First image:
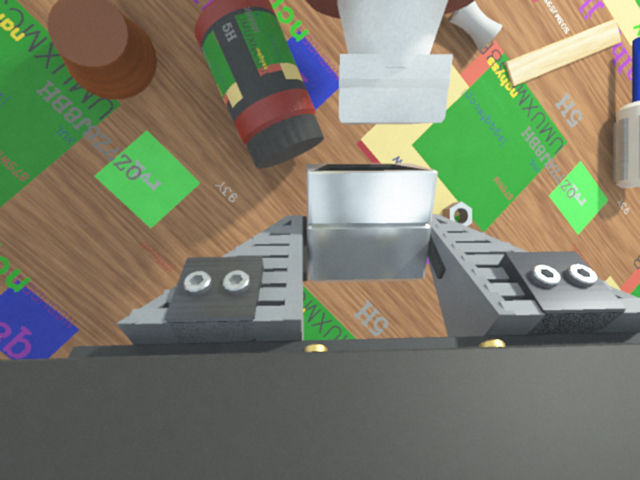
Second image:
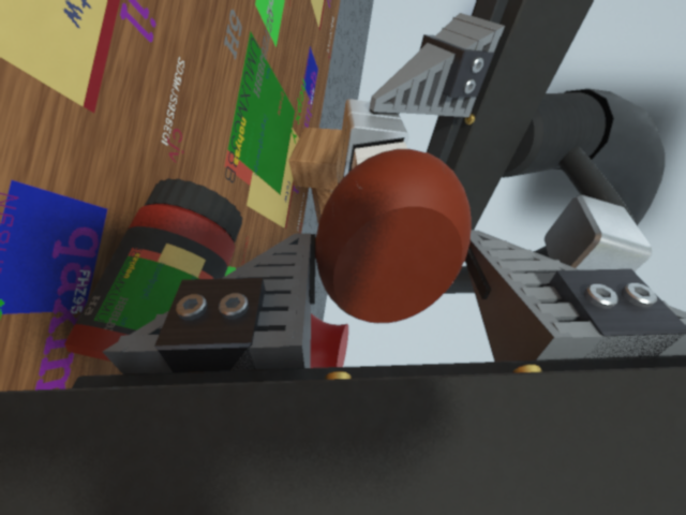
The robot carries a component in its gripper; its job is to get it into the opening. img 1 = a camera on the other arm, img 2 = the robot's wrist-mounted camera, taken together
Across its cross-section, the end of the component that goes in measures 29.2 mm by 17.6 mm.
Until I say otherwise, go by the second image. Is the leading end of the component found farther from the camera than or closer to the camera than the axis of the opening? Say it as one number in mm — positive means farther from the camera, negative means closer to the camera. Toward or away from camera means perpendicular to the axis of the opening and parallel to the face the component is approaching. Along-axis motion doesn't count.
-5.9
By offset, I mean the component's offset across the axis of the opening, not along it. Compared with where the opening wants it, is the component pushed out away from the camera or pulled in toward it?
Pulled in
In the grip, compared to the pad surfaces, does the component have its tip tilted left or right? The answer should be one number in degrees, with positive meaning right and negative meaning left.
0
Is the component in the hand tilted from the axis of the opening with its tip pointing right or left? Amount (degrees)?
0°
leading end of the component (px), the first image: (384, 123)
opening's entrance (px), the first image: (365, 166)
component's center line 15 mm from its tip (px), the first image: (387, 67)
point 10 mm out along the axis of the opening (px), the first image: (367, 132)
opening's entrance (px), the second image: (371, 171)
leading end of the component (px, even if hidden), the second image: (372, 174)
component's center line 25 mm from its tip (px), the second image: (381, 211)
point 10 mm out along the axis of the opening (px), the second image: (374, 183)
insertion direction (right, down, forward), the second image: [-0.05, -0.69, 0.72]
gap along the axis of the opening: 12.4 mm
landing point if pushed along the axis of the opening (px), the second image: (369, 159)
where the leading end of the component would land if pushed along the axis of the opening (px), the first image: (381, 166)
